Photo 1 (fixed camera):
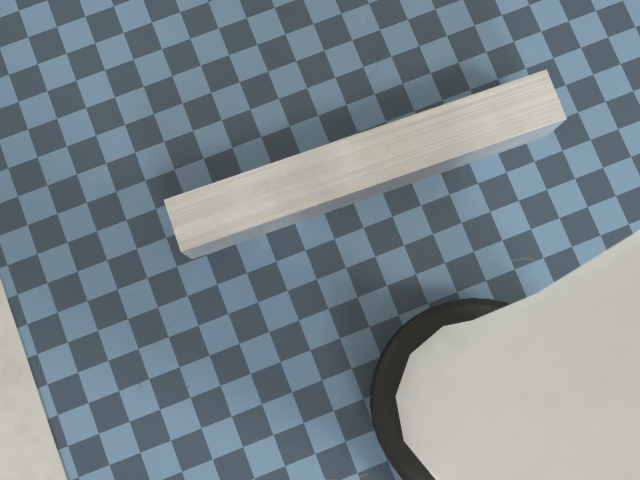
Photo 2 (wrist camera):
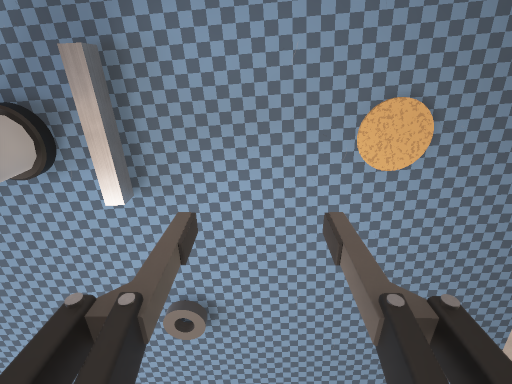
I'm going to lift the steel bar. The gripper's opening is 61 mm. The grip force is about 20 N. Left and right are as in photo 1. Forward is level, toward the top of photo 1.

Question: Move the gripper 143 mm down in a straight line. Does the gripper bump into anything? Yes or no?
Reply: No
